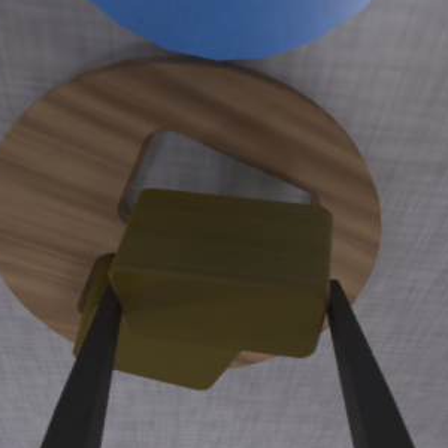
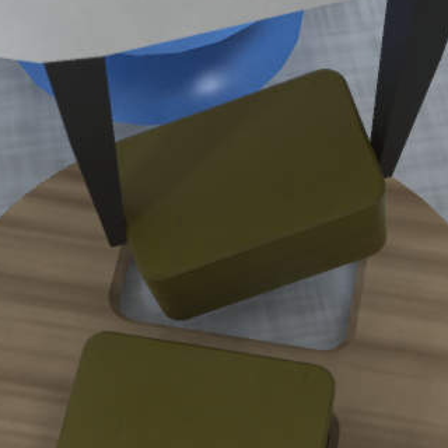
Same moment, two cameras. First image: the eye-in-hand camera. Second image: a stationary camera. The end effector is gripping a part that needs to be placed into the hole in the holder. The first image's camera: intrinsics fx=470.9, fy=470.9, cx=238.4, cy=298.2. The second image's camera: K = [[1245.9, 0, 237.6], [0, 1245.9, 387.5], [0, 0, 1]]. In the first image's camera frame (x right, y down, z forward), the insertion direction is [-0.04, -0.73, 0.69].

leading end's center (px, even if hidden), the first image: (235, 236)
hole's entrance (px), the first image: (219, 210)
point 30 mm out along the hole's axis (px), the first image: (220, 279)
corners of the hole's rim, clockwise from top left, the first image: (157, 128), (321, 201), (266, 272), (119, 218)
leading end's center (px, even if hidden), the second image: (257, 224)
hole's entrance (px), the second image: (240, 269)
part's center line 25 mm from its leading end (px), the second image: (243, 176)
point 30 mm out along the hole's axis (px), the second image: (241, 191)
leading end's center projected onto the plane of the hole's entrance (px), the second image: (256, 259)
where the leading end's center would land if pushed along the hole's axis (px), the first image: (233, 206)
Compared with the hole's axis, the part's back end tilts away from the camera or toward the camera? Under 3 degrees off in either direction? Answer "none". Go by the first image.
away
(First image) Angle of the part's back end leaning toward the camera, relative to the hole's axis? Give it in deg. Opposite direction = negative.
-8.9
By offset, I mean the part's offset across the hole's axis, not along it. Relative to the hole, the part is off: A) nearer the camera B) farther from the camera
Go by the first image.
A
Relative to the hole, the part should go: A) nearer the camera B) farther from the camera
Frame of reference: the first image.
B
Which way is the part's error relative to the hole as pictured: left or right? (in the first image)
Right
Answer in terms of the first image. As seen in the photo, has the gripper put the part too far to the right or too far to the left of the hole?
It has put it too far to the right.
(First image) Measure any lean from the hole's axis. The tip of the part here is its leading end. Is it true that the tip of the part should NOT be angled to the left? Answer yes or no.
no
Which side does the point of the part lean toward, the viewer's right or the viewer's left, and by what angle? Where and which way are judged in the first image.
The viewer's right, 10.8°
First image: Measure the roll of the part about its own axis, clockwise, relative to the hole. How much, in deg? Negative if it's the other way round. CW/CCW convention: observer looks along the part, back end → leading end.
-27.3
